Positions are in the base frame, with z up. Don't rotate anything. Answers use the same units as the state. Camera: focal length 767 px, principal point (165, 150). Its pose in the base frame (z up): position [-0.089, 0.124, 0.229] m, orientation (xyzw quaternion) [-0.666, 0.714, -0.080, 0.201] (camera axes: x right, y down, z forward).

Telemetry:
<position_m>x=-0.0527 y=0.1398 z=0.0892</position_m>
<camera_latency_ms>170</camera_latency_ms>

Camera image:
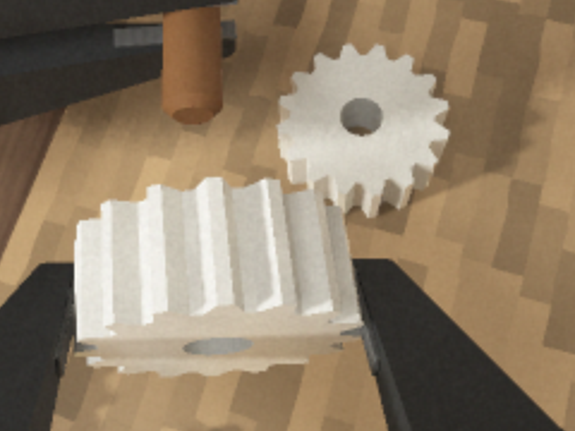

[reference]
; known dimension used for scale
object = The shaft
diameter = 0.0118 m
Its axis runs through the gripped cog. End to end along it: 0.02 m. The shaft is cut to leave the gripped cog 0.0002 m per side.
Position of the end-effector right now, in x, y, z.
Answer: x=-0.0527 y=0.1398 z=0.0892
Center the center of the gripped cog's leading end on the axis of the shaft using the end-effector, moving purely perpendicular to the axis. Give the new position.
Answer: x=-0.0526 y=0.1422 z=0.0912
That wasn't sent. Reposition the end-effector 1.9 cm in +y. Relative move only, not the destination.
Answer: x=0.0000 y=0.0190 z=0.0000
